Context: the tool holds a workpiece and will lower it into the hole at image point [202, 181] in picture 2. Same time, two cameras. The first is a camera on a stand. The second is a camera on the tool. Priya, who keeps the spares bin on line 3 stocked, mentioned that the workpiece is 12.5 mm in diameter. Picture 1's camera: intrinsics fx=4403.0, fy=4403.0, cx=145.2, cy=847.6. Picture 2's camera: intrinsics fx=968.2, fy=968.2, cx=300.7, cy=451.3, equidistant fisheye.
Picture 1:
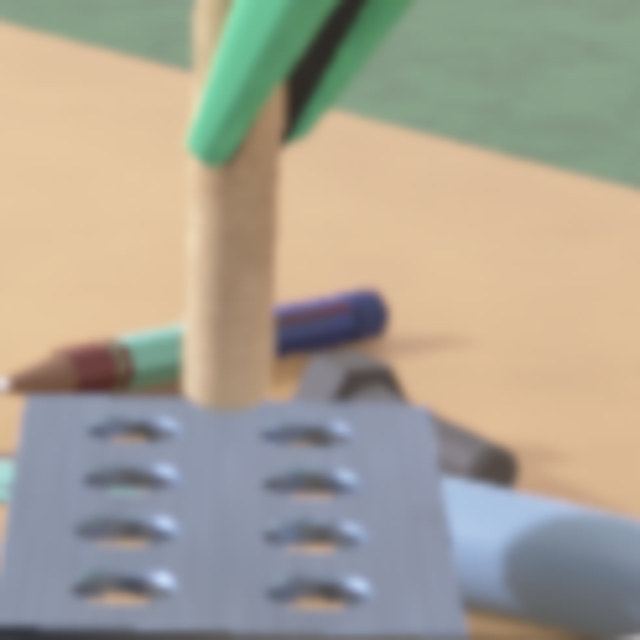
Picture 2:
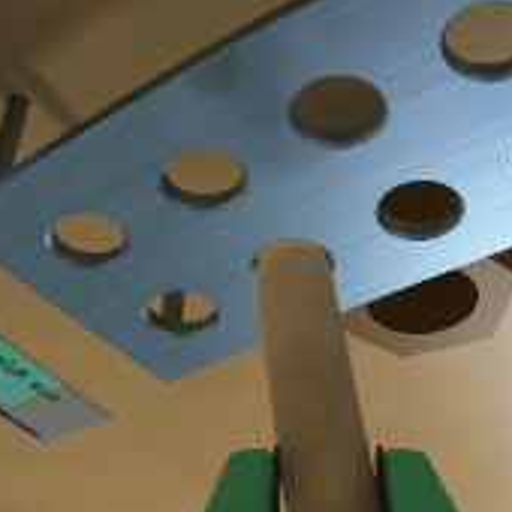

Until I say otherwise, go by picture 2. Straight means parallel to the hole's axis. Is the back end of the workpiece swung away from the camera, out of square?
No
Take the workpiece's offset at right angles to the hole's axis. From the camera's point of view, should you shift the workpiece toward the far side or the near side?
The near side
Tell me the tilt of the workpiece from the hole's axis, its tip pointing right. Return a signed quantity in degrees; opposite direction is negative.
-7
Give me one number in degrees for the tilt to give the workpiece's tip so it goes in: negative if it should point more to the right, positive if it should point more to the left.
-7°
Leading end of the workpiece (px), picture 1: x=226, y=401
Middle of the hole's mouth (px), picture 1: x=309, y=482
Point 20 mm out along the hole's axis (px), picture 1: x=314, y=349
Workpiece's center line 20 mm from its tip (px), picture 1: x=231, y=272
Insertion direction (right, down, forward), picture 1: [-0.02, 0.93, 0.36]
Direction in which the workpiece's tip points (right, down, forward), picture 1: [-0.03, 0.87, 0.50]
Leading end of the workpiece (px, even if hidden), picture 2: x=290, y=266
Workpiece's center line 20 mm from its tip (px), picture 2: x=307, y=360
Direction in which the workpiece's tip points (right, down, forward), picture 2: [-0.13, -0.81, 0.57]
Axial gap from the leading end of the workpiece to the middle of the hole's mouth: 14.3 mm
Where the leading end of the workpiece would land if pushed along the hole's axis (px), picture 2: x=291, y=202
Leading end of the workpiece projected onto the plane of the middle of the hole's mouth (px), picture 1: x=223, y=497
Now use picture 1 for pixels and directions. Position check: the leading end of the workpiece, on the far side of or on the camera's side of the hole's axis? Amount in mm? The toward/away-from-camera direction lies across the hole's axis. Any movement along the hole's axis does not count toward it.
9.4 mm to the camera's side
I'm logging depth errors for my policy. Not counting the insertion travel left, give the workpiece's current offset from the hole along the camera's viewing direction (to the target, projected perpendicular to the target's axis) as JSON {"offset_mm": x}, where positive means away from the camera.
{"offset_mm": -9.4}
